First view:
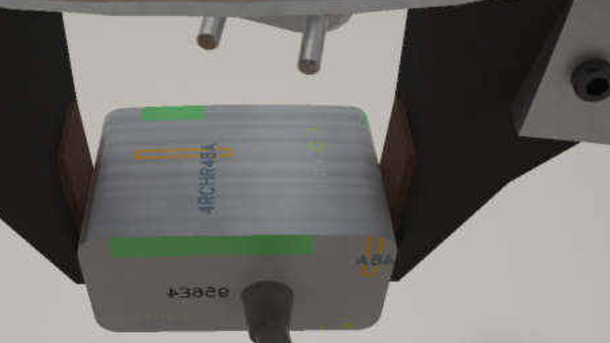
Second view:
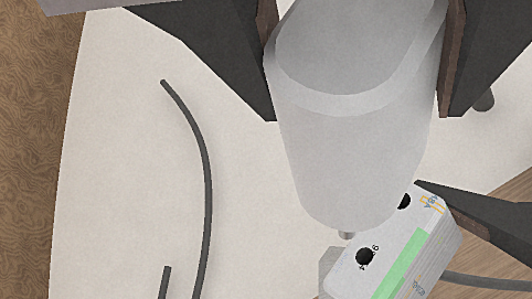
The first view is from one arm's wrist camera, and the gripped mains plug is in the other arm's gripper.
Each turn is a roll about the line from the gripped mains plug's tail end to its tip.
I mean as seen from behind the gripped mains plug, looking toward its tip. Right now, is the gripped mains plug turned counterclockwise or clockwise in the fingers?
clockwise
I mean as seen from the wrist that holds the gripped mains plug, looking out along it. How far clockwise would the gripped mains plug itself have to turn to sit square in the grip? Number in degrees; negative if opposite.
-26
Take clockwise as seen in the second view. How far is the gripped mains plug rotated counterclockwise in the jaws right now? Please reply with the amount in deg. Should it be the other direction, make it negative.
-26
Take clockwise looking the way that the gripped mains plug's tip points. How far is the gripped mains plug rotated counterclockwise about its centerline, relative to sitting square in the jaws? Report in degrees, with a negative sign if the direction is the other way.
-26
